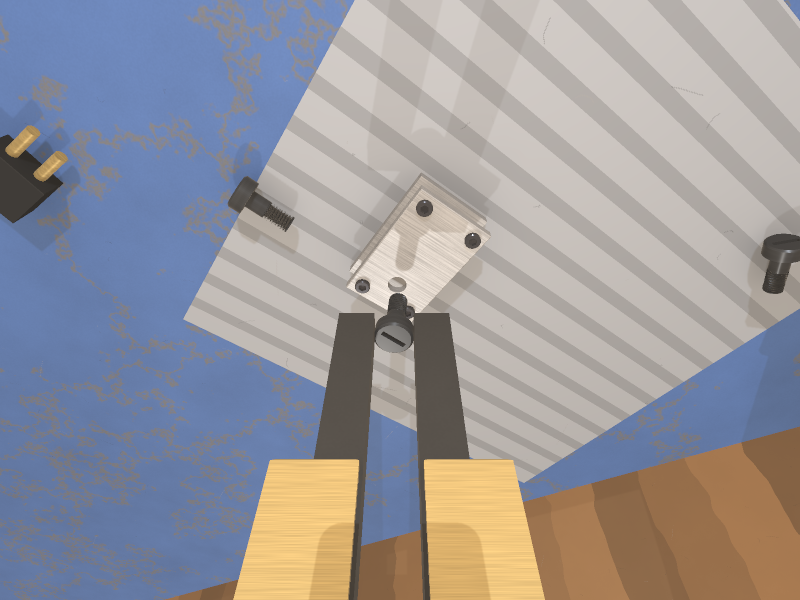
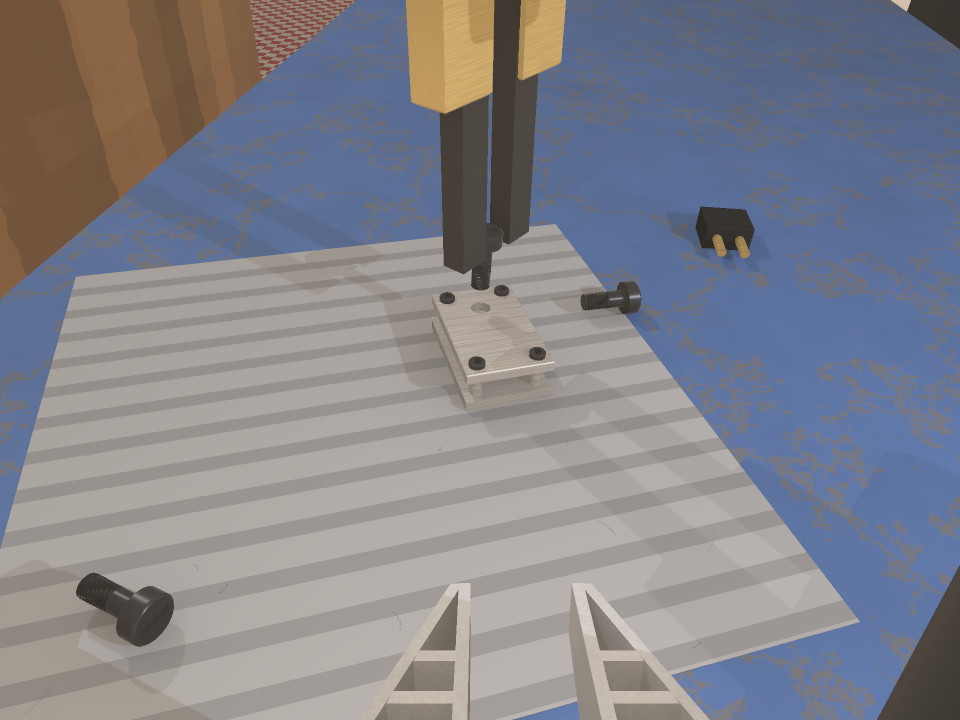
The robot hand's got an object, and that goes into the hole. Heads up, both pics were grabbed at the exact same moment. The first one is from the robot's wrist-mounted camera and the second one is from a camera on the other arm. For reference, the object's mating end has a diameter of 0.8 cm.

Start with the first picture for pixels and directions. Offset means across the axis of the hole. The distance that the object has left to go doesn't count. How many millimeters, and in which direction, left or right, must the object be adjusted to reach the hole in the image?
1 mm, left

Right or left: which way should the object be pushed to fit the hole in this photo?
It should be pushed to the left.

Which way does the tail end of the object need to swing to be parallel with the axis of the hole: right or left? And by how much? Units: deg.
2° right
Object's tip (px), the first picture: (398, 300)
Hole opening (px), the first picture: (397, 284)
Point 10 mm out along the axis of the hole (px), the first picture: (396, 298)
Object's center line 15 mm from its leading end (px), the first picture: (395, 321)
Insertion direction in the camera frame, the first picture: [0.03, -0.59, 0.81]
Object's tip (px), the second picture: (480, 285)
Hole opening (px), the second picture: (480, 307)
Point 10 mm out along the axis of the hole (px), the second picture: (481, 288)
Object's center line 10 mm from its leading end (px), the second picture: (481, 264)
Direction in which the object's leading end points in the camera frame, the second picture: [-0.06, 0.80, 0.60]
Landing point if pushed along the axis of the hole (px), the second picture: (479, 308)
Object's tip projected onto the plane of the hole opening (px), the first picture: (399, 285)
